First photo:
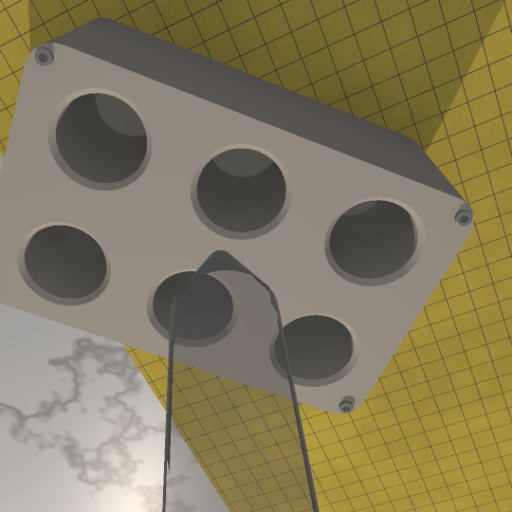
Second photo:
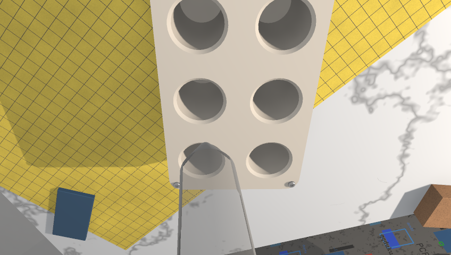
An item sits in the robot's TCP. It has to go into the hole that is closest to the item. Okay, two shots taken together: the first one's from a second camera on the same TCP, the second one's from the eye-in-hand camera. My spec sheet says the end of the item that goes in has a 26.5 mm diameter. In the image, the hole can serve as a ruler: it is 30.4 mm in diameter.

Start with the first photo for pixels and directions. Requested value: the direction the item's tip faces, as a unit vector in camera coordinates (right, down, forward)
[-0.04, -0.55, 0.83]
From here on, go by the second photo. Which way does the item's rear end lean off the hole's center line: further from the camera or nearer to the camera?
Nearer
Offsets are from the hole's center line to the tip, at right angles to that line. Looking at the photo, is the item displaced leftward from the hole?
No
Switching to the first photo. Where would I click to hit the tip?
(220, 260)
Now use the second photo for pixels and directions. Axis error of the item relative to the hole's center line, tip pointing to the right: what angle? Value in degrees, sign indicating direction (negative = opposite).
-3.7
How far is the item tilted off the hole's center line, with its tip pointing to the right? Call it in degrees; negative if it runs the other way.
-3.7
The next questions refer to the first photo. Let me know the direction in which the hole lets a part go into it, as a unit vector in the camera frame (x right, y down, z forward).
[0.05, -0.46, 0.89]
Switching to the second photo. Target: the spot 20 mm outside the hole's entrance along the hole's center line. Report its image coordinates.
(198, 118)
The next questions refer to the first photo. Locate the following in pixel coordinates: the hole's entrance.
(241, 193)
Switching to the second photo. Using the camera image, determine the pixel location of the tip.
(205, 147)
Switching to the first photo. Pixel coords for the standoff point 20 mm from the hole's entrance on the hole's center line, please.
(240, 217)
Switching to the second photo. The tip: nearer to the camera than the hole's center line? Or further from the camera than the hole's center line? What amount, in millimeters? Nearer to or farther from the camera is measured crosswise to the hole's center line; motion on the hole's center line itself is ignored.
3.4 mm further
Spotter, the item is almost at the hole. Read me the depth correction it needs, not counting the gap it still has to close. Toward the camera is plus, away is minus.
+3.4 mm
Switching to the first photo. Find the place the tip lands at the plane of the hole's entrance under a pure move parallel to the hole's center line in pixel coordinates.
(226, 201)
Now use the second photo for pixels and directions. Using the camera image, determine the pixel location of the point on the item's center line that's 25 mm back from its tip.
(208, 174)
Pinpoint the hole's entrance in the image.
(199, 102)
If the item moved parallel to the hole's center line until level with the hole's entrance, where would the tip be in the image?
(206, 107)
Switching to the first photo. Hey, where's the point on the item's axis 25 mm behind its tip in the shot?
(224, 318)
